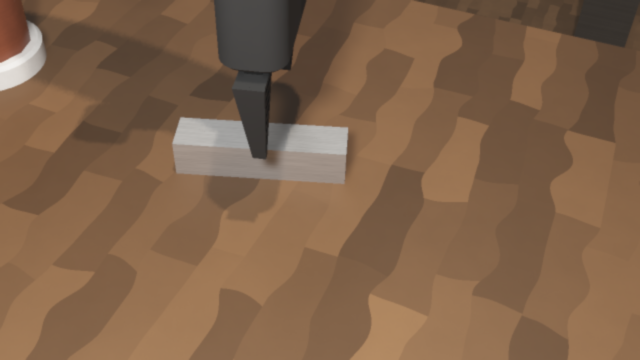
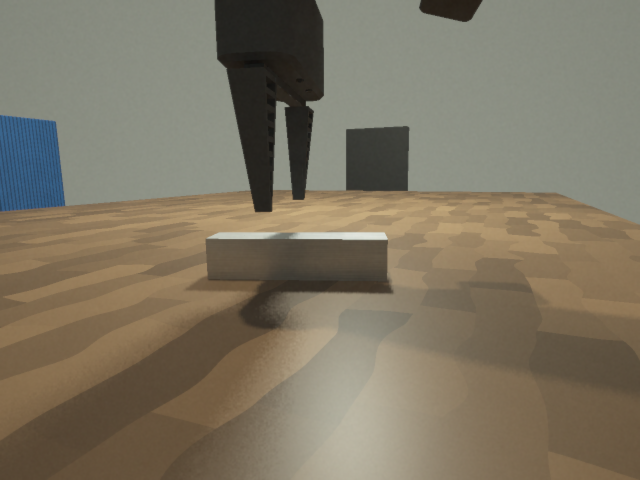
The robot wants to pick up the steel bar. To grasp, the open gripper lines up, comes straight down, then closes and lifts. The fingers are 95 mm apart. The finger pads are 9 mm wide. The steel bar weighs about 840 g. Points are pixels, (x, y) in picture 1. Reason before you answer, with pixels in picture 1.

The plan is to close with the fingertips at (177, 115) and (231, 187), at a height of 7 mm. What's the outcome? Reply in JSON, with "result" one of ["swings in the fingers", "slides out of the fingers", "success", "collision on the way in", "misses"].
Way in: clear.
The fingers overlap it by 22 mm from their tips.
Width at the pads: 44 mm
Once gripped, the pads press on it about 30° from head-on.
Weight: about 840 g
Center of mass: (262, 150), 42 mm horizontally from the middle of where it's gripped
That's more twist than the pads can resist.
Answer: {"result": "swings in the fingers"}
